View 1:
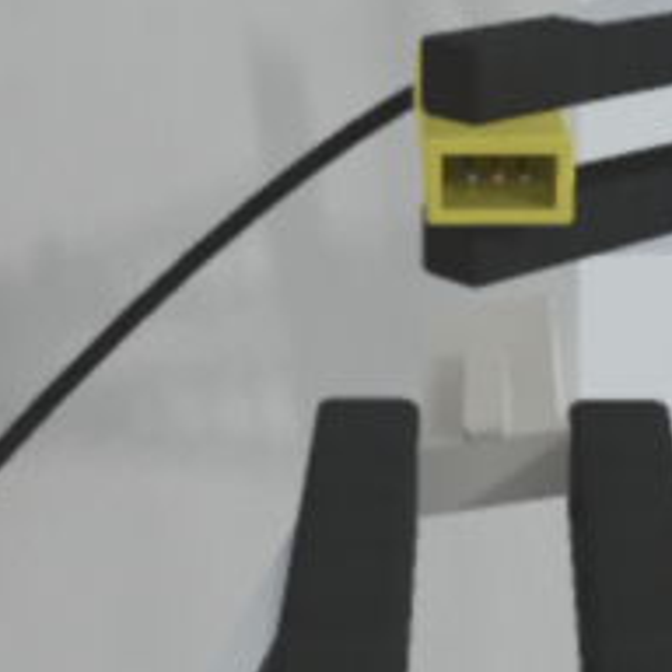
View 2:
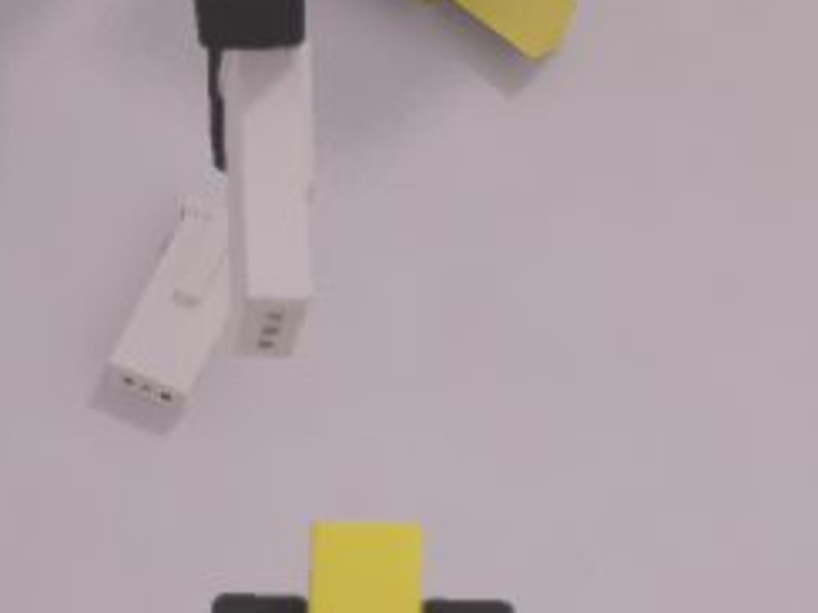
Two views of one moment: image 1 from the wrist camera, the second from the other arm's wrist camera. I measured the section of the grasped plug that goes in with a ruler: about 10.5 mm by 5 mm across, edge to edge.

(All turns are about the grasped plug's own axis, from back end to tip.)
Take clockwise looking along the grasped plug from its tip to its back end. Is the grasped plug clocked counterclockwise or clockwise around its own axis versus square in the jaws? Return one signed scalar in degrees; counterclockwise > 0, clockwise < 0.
-10
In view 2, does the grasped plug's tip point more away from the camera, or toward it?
Toward
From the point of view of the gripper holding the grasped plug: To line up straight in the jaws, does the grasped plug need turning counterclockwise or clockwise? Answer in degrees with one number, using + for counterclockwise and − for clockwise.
-10
